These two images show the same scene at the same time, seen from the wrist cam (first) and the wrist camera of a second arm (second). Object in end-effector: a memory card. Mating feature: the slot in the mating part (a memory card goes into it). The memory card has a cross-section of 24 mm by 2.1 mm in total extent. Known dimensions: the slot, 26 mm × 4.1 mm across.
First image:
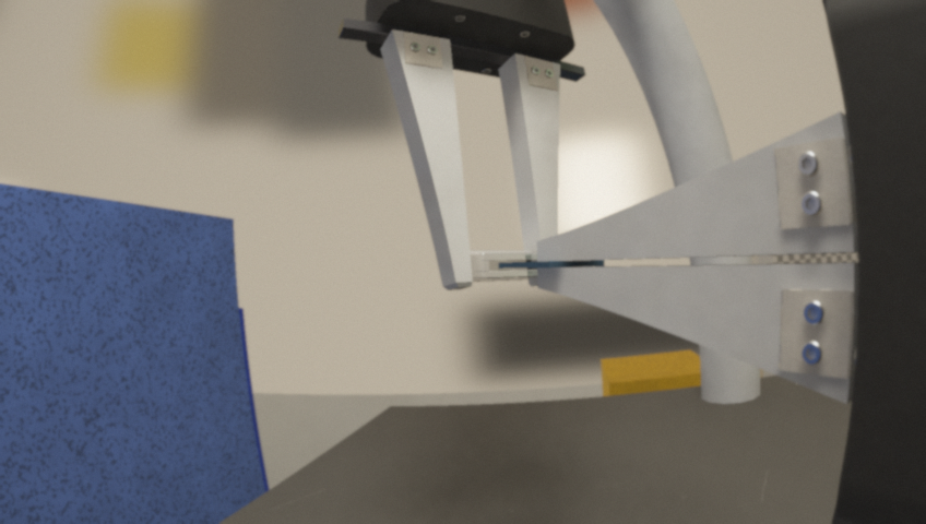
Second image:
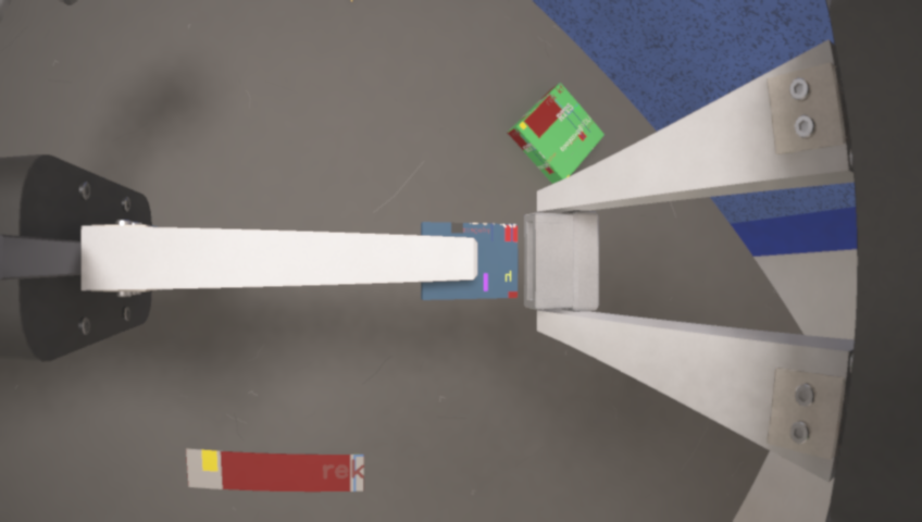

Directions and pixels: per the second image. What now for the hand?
It's lined up and straight, so push it straight in.
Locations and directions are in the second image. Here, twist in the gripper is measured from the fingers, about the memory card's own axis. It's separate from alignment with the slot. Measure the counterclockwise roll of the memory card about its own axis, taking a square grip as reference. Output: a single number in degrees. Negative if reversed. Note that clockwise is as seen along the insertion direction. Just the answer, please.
0
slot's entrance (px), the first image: (517, 265)
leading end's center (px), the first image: (524, 264)
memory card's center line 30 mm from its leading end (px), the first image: (575, 263)
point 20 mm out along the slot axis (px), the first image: (548, 264)
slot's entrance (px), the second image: (529, 260)
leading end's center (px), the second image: (516, 260)
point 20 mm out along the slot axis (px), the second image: (473, 260)
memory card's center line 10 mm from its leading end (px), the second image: (488, 260)
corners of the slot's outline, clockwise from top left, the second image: (527, 222), (532, 221), (532, 300), (527, 299)
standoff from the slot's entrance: 4.8 mm
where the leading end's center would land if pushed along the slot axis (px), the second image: (529, 260)
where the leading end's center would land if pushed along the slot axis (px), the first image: (517, 265)
